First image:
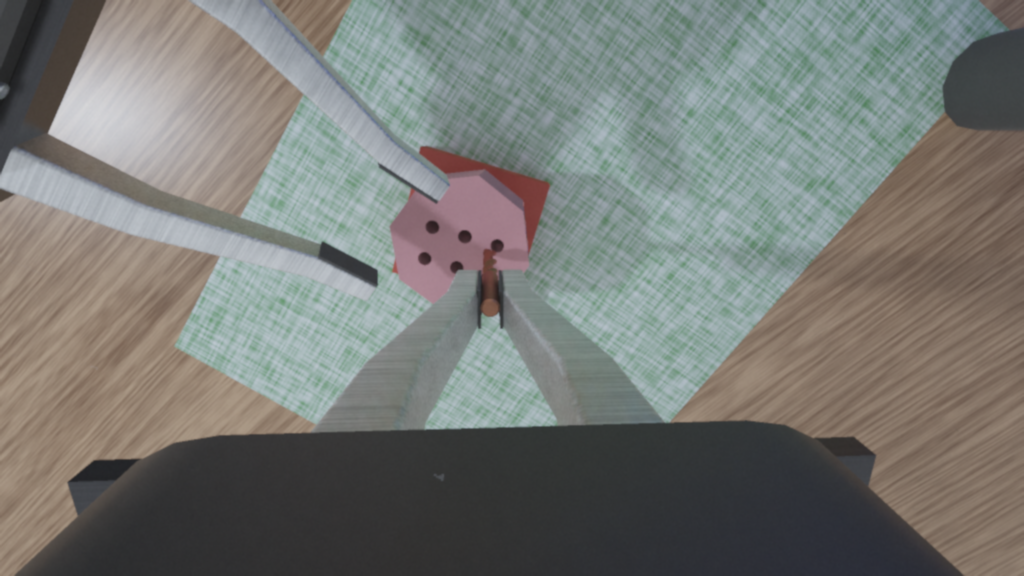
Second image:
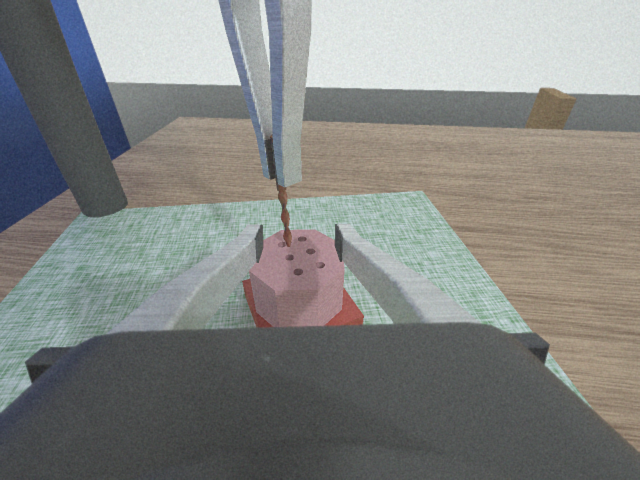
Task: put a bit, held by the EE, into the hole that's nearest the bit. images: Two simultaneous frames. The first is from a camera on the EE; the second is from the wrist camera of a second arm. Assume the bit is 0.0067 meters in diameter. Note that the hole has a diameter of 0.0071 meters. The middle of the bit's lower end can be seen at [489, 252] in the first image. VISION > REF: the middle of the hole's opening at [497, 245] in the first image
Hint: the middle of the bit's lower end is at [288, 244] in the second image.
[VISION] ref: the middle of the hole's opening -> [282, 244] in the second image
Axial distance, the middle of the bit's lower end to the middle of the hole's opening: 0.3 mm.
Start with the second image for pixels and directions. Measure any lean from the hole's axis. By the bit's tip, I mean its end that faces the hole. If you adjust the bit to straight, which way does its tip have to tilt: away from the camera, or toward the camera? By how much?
Away from the camera, 3 degrees
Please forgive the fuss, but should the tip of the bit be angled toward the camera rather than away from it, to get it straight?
No
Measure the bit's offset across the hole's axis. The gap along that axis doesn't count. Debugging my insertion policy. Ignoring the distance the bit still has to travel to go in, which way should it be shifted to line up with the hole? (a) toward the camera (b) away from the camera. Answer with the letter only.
b
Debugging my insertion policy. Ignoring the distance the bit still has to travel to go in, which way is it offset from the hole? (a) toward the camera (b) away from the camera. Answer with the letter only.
a
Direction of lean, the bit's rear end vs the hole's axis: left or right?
left
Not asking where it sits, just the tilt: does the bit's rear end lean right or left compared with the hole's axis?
left
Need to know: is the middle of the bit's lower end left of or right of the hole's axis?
right
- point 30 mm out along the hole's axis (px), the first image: [494, 260]
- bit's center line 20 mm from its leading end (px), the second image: [285, 222]
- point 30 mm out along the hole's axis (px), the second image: [279, 212]
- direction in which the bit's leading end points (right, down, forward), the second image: [0.04, 0.83, 0.56]
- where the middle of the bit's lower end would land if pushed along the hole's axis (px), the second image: [288, 245]
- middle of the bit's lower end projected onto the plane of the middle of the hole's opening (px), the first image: [489, 252]
